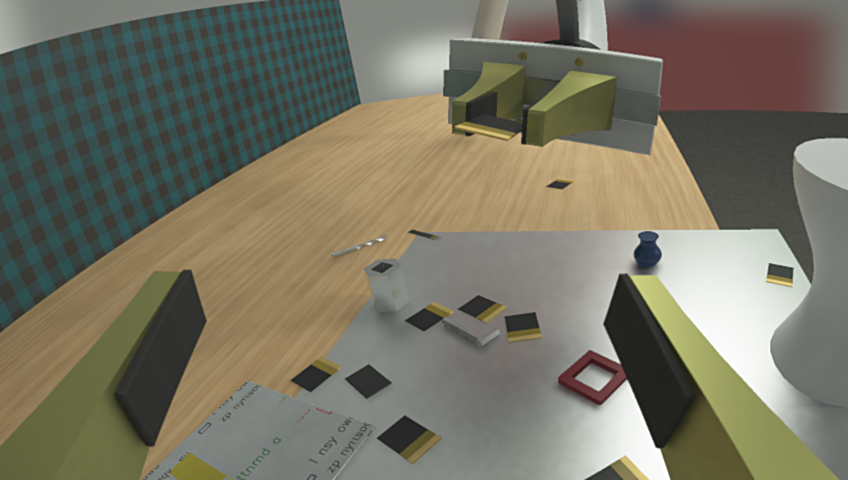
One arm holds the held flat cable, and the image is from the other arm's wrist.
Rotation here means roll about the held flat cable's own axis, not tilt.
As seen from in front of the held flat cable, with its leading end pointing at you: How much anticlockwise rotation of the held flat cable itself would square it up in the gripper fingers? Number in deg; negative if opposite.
5
